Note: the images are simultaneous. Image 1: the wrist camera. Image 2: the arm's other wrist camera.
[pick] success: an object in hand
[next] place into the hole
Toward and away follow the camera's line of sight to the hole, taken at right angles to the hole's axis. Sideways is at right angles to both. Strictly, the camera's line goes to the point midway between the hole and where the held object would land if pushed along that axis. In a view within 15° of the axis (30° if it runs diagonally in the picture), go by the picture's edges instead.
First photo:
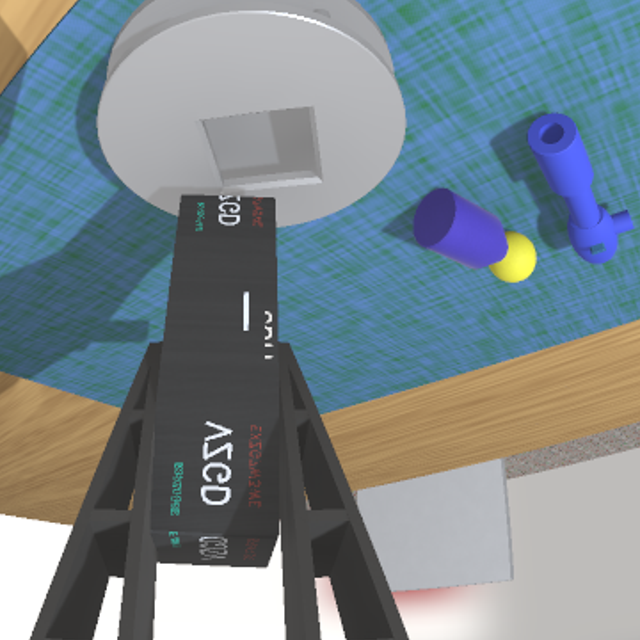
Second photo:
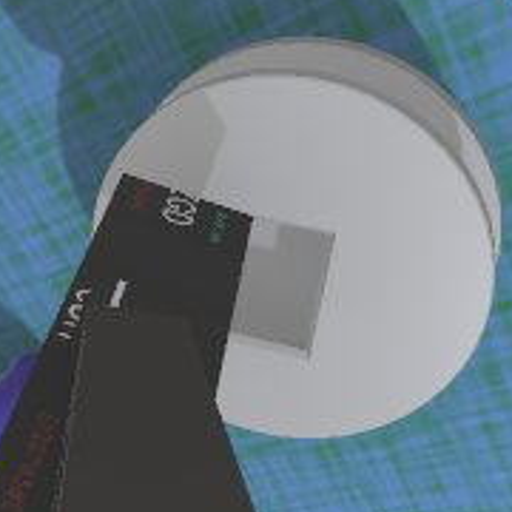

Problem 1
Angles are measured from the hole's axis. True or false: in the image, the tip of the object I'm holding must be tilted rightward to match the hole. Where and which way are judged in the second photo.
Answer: True
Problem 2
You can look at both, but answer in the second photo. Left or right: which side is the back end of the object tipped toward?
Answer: Right
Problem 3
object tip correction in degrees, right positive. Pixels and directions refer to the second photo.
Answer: 9
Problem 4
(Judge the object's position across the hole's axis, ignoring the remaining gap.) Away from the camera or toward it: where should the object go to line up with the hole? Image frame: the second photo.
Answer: Away from it
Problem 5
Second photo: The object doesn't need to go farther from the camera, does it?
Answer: Yes, it does.
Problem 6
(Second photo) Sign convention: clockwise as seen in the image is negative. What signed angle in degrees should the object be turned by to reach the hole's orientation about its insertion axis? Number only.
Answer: 12
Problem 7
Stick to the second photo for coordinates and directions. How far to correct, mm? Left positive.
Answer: -16.1 mm
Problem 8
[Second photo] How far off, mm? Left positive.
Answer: 16.1 mm
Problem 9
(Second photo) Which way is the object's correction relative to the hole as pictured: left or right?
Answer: Right
